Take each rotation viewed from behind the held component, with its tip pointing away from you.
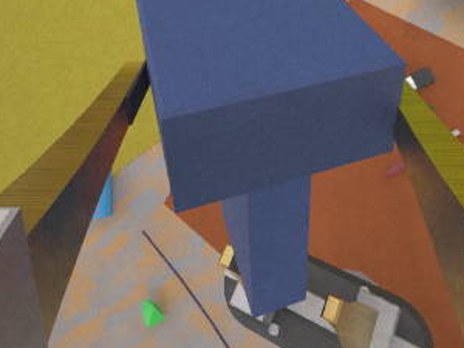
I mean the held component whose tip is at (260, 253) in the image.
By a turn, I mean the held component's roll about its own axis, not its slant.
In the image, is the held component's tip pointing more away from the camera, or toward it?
Away
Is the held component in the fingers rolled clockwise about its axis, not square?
No
